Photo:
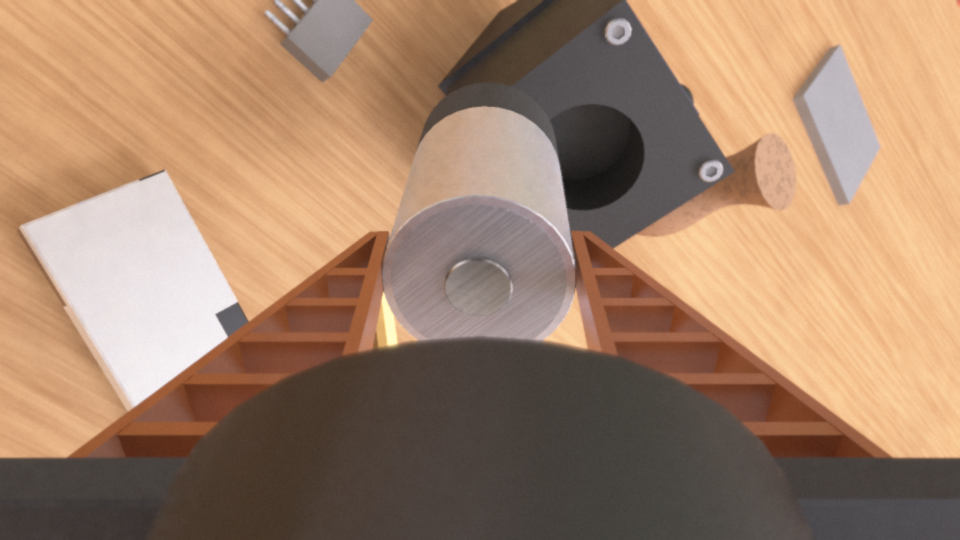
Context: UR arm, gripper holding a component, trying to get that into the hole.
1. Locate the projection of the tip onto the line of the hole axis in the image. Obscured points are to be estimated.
[602, 204]

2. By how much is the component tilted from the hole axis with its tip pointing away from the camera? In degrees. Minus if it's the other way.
1

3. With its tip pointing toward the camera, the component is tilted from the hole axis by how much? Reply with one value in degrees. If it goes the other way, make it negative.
-1

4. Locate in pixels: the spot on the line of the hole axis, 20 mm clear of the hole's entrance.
[597, 189]

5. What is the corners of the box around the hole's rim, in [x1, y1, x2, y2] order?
[530, 104, 644, 210]

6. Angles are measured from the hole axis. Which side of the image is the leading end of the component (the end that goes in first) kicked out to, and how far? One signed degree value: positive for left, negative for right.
-2°

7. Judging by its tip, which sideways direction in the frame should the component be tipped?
Left

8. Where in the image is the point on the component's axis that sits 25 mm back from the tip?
[484, 192]

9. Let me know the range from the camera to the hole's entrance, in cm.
20.5 cm

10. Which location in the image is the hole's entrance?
[587, 159]

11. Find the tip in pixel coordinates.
[488, 148]

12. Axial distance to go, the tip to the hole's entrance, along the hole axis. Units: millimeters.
28.9 mm

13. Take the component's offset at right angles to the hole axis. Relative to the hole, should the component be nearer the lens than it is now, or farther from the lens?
Farther

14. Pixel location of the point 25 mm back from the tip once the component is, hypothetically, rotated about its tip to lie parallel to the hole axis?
[489, 193]

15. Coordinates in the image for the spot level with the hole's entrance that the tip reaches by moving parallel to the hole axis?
[487, 109]
